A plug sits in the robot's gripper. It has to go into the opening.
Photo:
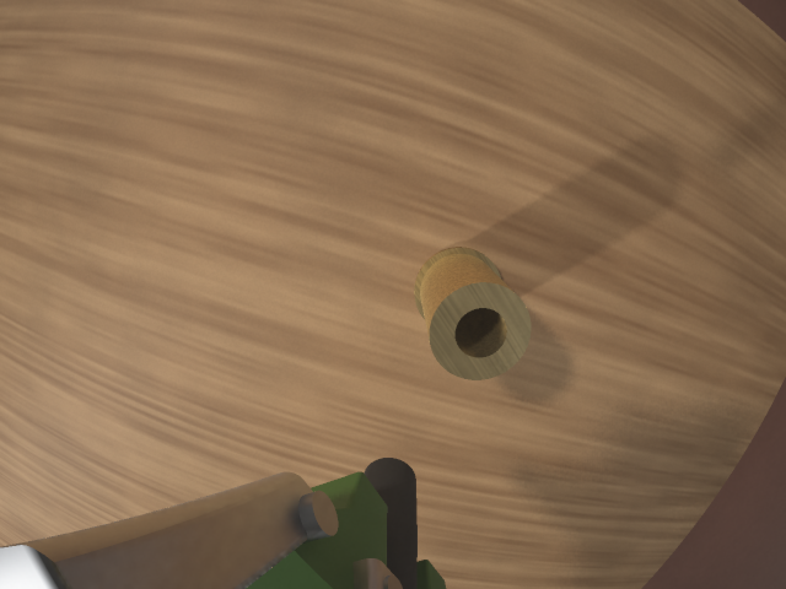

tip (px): (389, 479)
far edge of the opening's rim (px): (484, 357)
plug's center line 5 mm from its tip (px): (387, 492)
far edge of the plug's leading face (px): (394, 500)
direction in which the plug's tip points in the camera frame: [0.08, -0.14, 0.99]
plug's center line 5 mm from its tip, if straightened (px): (389, 495)
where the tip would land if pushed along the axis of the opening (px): (390, 410)

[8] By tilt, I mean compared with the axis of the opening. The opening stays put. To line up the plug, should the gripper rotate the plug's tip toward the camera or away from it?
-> Rotate the tip 8° toward the camera.

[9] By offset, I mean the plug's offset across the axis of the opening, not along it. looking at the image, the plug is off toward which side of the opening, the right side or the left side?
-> the left side

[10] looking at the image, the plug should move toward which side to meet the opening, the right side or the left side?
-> the right side

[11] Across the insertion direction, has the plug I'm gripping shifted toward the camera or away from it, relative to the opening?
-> It has shifted away from the camera.

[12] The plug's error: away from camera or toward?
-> Away from the camera.
